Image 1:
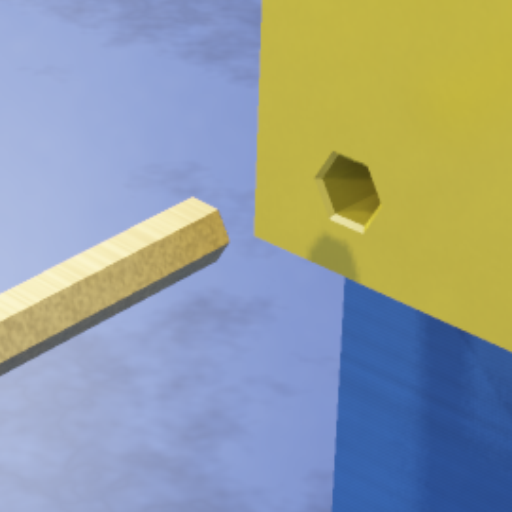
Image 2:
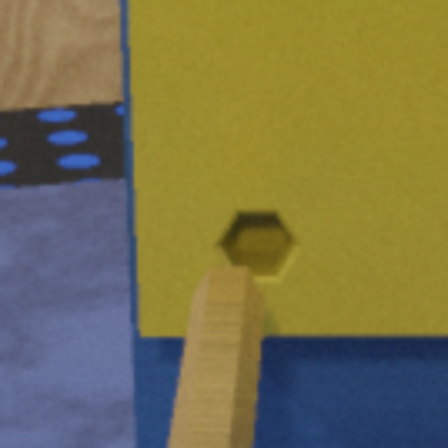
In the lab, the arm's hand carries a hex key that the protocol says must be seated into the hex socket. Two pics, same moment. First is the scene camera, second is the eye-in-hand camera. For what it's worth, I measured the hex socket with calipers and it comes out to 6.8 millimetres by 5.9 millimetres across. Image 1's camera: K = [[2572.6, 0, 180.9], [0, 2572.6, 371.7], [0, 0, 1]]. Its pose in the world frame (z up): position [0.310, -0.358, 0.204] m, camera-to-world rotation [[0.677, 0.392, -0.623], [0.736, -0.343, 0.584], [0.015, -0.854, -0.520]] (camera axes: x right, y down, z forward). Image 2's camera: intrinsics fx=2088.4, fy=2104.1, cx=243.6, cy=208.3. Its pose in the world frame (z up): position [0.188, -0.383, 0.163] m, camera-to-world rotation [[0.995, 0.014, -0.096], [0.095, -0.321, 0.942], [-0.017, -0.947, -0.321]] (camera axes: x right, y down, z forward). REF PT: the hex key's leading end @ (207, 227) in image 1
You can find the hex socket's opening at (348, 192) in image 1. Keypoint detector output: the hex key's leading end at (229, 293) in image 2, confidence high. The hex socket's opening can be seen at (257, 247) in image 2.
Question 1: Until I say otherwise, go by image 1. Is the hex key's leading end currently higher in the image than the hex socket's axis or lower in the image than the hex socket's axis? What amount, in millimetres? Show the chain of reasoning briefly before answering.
Tip at (207, 227), hex socket at (348, 192)
Gap along the axis ≈ 16.3 mm
Pushed straight in, it lands at (331, 166)
Its miss has a component of 30.4 px toward the top of the picture
Scale that way ≈ 11.25 px/mm
Offset = 30.4 / 11.25 = 2.7 mm
Answer: higher, 2.7 mm

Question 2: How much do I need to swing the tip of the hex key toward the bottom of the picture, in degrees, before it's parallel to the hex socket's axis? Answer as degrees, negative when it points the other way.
1

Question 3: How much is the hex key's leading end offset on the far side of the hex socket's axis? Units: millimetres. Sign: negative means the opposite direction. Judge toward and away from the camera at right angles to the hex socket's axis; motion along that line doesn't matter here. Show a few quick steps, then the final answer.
Image 1: tip at (207, 227), hex socket at (348, 192)
Image 2: tip at (229, 293), hex socket at (257, 247)
Let g be the gap along the axis, d the offset away from image 1's camera, and s the offset downward in image 1
s ≈ -2.7 mm
In image 1 it looks 12.0 mm out along the axis: 0.72 g + 0.69 d + 0.01 s = 12.0
In image 2 it looks -2.1 mm across the axis (right is positive): -0.74 d + 0.68 s = -2.1
Solving: g = 16.4 mm, d = 0.4 mm
Answer: 0.4

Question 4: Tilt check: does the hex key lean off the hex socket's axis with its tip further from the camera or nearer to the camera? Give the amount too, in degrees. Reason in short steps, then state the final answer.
If it were straight, the hex key would be seen about 49° from end-on
It's seen about 51° from end-on
Its rear end leans 51 - 49 = 2° further from the camera, so its tip points nearer to the camera
Answer: nearer, 2 degrees
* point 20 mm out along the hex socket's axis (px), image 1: (194, 270)
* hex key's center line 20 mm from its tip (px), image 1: (35, 317)
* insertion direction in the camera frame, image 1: [0.69, -0.37, 0.63]
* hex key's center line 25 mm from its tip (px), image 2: (212, 433)
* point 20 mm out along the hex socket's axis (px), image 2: (253, 331)
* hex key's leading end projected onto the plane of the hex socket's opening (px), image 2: (234, 227)
